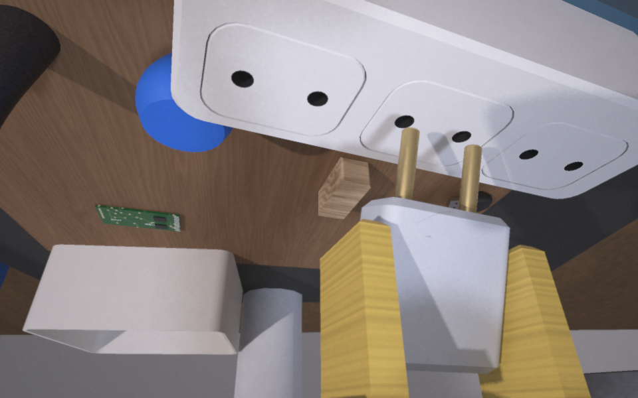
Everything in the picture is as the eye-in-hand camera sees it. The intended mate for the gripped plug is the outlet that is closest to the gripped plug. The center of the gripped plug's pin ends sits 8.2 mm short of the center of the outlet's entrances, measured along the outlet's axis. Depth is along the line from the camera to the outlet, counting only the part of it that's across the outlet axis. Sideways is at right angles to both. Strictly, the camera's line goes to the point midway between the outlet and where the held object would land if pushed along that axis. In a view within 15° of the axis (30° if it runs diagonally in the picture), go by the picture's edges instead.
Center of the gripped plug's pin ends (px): (443, 138)
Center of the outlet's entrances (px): (433, 129)
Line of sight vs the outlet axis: 52°
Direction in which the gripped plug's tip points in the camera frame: [0.14, -0.98, 0.13]
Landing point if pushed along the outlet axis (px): (438, 113)
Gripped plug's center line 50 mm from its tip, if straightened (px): (487, 345)

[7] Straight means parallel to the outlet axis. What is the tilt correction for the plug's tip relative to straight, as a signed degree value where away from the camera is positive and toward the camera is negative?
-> +17°

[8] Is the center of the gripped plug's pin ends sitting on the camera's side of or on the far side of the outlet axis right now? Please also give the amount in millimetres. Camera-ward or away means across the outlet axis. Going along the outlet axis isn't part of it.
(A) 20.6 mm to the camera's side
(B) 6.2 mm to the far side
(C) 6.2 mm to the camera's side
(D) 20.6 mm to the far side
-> C

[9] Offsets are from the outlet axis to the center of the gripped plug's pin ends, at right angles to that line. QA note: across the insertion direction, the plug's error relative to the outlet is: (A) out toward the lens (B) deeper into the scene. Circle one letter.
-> A

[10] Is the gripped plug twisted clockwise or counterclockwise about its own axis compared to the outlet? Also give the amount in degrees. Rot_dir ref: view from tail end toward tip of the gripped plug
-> 0°

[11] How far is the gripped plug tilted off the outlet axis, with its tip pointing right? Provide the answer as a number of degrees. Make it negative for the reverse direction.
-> 16

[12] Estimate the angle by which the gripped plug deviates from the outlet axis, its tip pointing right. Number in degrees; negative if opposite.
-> 16

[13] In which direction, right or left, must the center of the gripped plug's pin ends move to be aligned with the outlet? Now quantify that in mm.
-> Left, 1.9 mm

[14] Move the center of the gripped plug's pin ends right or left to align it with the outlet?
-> Left

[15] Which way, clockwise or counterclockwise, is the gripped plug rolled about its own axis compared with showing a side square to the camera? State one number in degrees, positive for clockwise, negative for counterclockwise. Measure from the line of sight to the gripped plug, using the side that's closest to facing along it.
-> 35
